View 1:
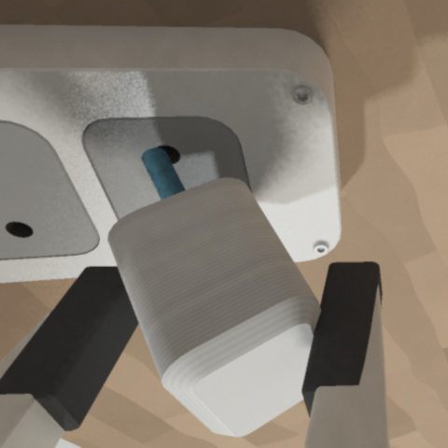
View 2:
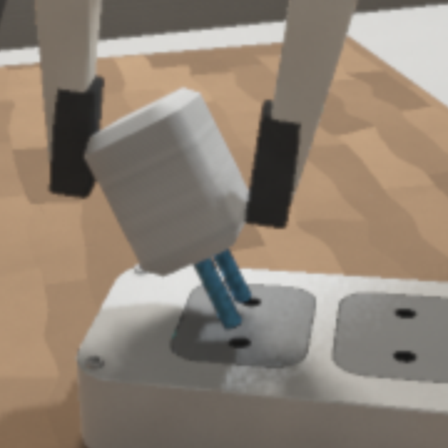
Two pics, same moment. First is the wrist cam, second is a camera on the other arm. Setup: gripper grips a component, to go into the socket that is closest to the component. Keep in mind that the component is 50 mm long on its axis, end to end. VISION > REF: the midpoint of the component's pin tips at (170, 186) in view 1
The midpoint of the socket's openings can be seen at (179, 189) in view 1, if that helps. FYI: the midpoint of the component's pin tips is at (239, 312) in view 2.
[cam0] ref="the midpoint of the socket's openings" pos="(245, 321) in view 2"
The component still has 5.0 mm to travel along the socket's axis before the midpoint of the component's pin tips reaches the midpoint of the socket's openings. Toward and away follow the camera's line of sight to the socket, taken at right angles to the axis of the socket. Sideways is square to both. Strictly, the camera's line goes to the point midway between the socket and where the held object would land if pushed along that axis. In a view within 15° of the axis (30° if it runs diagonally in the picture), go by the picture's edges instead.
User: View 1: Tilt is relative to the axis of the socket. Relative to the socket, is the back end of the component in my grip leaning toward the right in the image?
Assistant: Yes
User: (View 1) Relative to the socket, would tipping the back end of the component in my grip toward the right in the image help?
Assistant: No
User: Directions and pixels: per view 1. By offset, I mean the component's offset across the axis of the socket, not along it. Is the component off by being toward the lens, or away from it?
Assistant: Toward the lens, 5 mm.
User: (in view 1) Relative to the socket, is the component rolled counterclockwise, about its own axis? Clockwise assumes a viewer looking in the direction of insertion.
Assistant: Yes
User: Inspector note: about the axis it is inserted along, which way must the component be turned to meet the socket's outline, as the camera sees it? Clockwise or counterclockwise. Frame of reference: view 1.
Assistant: clockwise
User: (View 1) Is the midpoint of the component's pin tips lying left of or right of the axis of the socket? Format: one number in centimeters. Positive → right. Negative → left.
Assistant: -0.2
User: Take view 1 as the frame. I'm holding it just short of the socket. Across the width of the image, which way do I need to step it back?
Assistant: To the right.
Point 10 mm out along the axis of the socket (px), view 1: (168, 219)
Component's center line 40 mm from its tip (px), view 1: (246, 337)
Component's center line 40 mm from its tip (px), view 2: (159, 151)
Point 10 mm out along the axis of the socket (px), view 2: (245, 282)
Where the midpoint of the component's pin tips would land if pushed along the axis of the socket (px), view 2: (239, 332)
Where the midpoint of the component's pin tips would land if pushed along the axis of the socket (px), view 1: (175, 171)
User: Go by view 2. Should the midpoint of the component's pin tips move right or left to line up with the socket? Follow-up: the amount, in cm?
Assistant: Right, 0.1 cm
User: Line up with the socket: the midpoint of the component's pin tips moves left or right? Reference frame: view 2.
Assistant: Right
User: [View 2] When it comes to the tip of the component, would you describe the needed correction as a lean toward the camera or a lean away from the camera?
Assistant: Away
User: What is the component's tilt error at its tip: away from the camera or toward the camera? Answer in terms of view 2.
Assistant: The tip is off by 14° toward the camera.
